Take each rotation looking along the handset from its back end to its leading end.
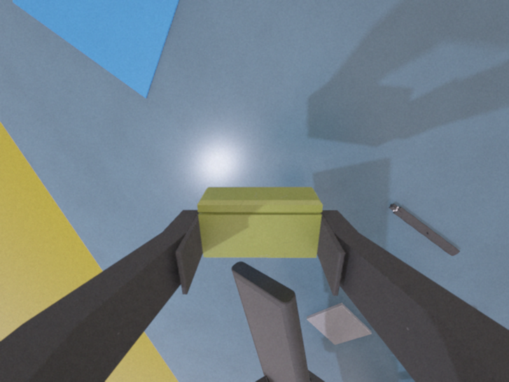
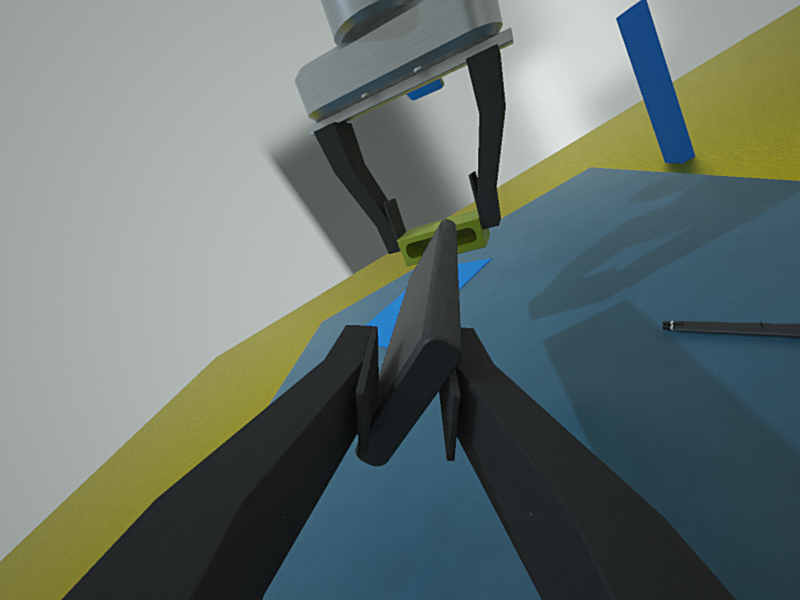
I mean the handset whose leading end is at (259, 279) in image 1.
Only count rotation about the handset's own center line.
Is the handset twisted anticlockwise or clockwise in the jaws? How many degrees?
26 degrees clockwise
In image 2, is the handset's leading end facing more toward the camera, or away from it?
away
